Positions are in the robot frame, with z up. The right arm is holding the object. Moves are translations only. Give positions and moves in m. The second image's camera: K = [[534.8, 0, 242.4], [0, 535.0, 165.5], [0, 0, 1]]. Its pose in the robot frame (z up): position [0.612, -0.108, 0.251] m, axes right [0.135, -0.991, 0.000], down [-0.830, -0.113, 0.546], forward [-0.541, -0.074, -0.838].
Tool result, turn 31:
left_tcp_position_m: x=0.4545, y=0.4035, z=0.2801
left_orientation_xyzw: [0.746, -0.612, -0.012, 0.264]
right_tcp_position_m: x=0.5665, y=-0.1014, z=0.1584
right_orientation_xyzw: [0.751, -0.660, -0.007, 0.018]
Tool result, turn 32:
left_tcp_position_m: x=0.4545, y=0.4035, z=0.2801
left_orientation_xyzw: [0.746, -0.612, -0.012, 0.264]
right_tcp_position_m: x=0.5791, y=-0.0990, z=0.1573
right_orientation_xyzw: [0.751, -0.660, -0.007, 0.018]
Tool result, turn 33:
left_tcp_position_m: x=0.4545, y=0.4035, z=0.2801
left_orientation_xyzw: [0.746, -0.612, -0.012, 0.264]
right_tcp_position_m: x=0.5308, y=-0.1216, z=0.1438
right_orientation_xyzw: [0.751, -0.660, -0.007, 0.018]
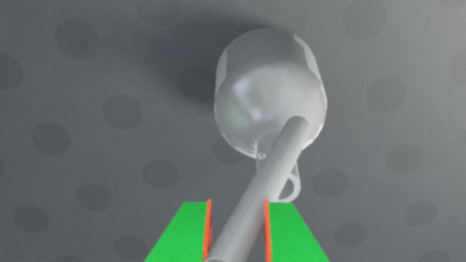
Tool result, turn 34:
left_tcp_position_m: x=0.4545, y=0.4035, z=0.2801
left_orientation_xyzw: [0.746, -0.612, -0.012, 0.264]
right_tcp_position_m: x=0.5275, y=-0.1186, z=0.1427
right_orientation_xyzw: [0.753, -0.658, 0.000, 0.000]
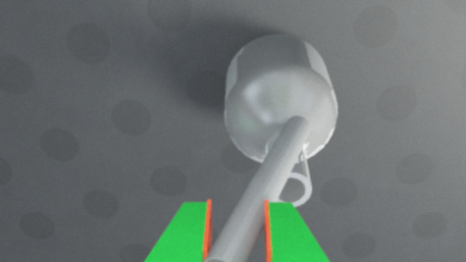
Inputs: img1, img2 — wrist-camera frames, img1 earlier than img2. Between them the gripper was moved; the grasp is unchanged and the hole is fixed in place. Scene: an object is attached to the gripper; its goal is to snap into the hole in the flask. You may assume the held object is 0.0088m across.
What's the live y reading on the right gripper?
-0.1186 m
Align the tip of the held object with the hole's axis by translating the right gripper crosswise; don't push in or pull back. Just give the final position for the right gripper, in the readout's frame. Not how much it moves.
x=0.4983, y=-0.1217, z=0.1427
